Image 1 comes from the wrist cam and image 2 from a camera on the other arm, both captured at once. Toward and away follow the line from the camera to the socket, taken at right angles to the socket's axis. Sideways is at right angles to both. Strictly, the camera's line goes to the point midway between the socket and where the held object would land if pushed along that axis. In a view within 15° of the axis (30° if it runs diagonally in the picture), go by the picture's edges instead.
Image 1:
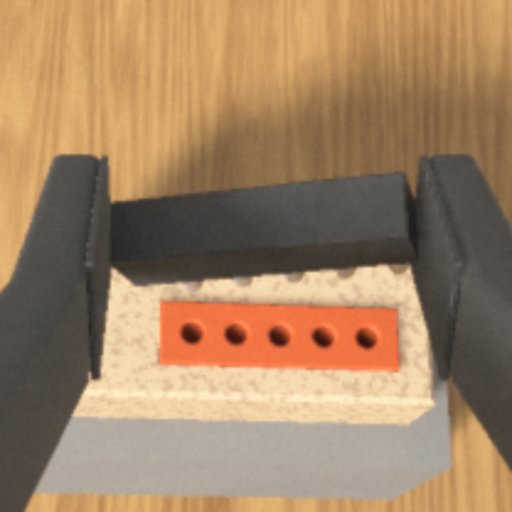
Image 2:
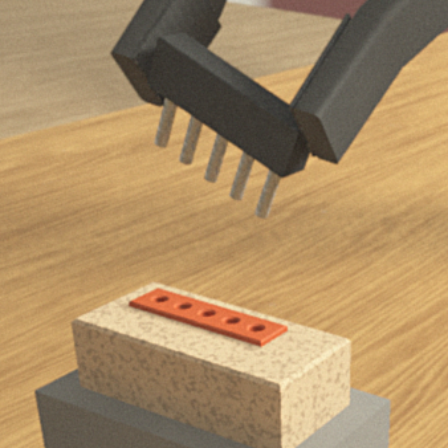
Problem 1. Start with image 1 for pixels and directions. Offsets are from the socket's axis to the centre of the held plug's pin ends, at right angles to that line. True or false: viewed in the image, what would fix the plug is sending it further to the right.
True
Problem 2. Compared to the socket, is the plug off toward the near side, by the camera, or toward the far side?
Toward the near side, 2.0 mm.
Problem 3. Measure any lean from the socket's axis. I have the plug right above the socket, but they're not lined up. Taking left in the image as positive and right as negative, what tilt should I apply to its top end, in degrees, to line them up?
-18.3°
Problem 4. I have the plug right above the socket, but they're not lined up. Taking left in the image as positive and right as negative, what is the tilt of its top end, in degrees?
18.3°
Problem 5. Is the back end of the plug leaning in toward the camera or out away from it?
toward
